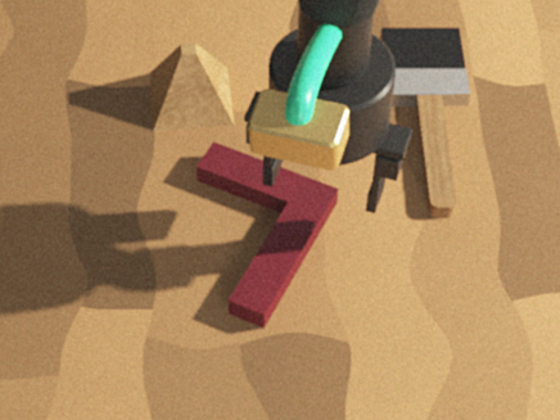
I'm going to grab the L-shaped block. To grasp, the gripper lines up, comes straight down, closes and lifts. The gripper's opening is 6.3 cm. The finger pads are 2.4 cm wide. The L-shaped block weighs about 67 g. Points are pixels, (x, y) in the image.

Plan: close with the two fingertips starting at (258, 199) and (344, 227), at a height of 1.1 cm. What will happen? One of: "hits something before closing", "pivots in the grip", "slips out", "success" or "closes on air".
hits something before closing
